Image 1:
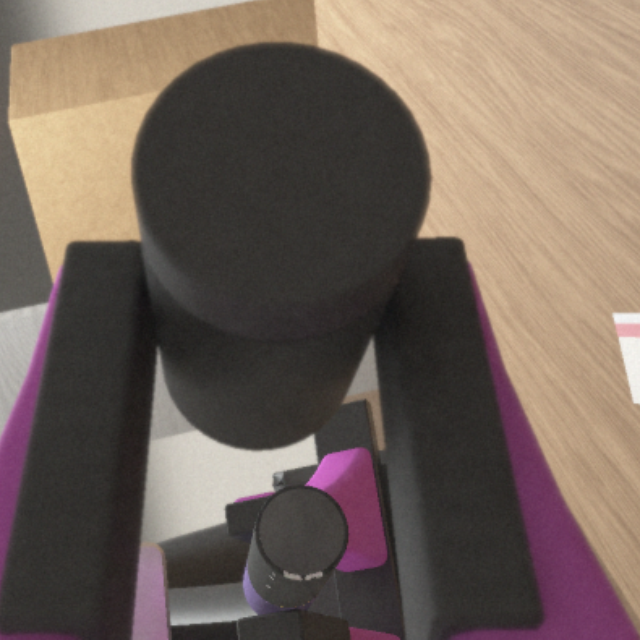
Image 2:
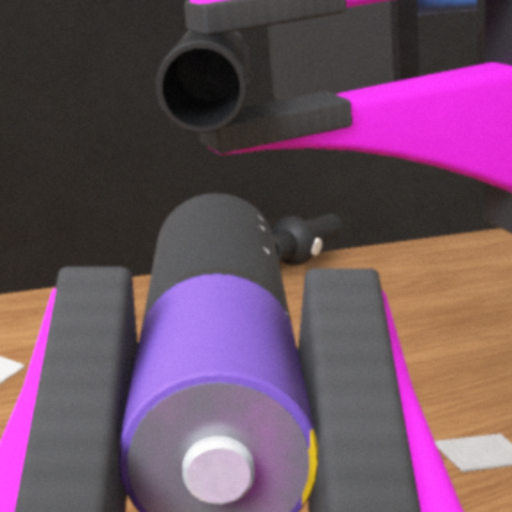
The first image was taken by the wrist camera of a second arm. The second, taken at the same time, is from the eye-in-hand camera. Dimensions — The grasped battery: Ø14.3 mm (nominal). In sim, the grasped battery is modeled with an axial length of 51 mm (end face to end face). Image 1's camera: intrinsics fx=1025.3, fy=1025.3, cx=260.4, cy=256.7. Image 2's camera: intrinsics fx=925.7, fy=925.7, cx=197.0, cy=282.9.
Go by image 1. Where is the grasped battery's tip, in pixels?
(302, 531)
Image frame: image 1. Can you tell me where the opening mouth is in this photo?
(257, 356)
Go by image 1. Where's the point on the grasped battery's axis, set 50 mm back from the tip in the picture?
(279, 584)
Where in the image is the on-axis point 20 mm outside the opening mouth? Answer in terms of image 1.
(250, 411)
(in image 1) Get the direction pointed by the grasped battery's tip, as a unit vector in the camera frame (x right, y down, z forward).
[0.05, -0.45, -0.89]
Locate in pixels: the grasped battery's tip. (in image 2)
(215, 249)
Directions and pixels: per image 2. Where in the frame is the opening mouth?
(201, 88)
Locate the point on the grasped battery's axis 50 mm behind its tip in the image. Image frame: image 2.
(218, 465)
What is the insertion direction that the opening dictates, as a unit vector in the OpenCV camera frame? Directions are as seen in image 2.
[0.08, -0.35, 0.93]
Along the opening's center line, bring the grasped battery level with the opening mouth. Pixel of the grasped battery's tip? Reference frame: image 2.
(237, 133)
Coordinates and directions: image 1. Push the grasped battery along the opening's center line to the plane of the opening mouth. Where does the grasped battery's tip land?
(362, 421)
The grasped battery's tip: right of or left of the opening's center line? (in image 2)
Right
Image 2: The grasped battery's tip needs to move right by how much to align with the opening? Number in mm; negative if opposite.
-6.9
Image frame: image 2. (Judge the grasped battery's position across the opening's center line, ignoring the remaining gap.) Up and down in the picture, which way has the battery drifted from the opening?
Down
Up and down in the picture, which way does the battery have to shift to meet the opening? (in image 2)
Up
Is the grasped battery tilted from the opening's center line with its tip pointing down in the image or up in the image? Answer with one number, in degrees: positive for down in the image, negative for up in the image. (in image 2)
+1
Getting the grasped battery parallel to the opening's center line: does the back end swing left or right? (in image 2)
Left
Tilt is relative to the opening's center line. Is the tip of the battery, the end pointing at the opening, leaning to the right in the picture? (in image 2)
No
